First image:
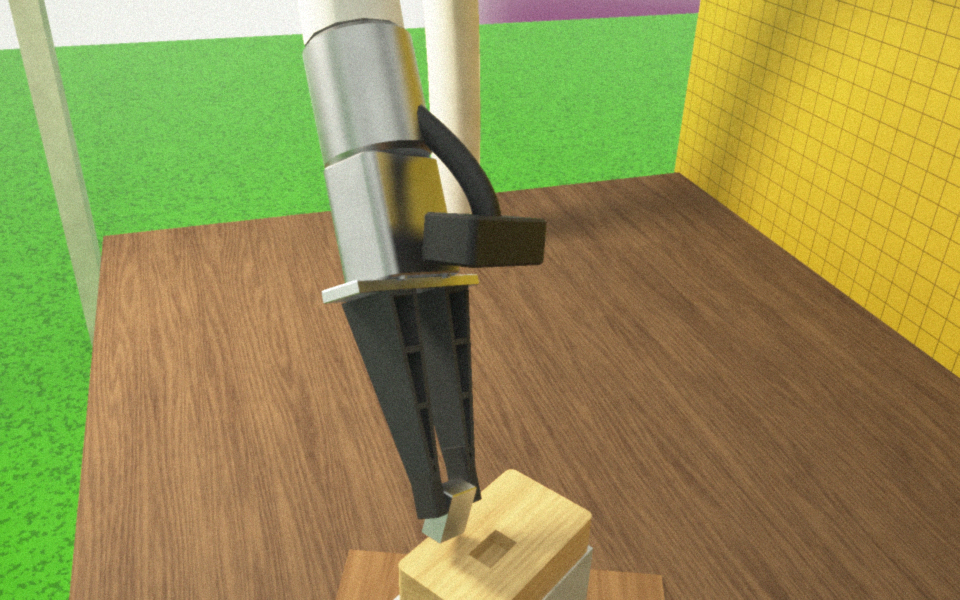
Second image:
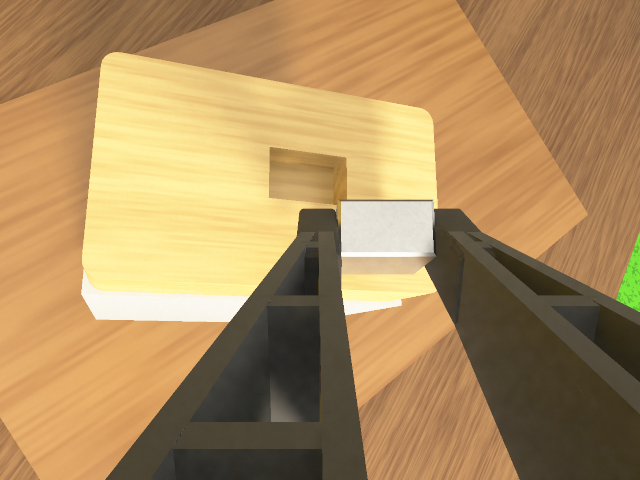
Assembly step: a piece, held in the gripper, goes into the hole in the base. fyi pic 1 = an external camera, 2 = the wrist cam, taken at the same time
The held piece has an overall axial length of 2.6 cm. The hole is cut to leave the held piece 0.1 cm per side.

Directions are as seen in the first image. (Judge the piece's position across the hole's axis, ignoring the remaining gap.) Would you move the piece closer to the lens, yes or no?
Yes

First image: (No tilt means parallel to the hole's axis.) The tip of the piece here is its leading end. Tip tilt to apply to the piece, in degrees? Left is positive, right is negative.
-12°

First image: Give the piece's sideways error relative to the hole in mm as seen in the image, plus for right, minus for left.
-24.7 mm

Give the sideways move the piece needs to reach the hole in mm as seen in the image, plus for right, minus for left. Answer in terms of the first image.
+24.7 mm

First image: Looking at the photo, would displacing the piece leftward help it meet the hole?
No

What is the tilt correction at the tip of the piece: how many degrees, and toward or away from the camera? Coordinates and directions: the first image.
17° away from the camera

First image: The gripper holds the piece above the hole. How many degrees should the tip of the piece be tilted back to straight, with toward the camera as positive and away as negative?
-17°
